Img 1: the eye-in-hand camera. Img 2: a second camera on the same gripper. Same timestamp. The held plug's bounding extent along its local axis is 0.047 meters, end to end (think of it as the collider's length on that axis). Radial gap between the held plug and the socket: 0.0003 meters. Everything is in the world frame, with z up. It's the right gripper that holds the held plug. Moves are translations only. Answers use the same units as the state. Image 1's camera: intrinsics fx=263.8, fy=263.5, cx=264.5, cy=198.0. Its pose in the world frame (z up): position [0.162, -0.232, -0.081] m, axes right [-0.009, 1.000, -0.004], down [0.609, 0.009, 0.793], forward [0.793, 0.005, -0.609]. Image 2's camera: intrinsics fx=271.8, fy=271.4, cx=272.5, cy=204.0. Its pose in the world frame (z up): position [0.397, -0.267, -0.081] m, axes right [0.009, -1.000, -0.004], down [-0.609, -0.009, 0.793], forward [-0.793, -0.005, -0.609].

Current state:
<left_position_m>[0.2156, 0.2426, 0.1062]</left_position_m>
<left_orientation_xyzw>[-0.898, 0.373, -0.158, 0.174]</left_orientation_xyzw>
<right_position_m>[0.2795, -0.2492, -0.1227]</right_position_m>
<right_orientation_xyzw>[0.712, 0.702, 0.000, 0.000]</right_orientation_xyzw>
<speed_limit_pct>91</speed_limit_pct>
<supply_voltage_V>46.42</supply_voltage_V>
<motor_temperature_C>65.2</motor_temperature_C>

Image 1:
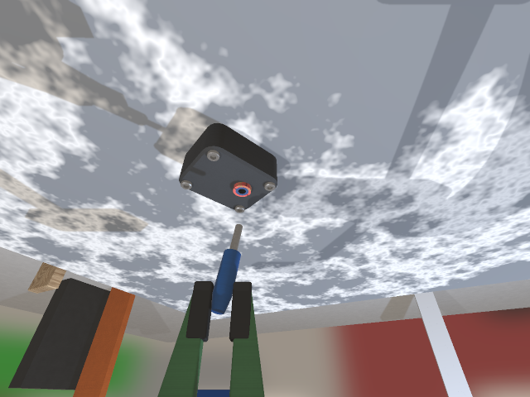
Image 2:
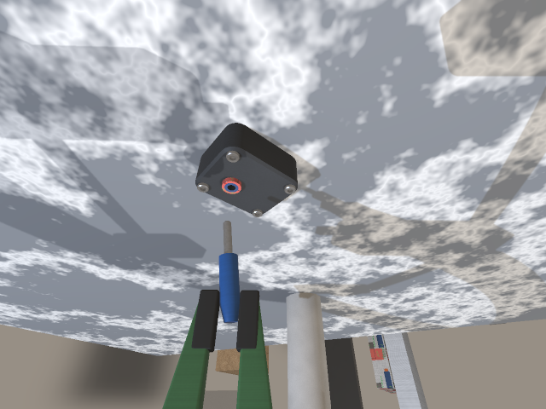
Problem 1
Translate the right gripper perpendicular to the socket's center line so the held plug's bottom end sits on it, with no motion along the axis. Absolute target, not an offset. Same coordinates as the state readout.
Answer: [0.2787, -0.2490, -0.1227]
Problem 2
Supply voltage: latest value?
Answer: 46.42 V
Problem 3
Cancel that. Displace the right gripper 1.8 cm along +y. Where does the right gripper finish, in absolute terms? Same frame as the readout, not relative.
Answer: [0.2795, -0.2312, -0.1227]
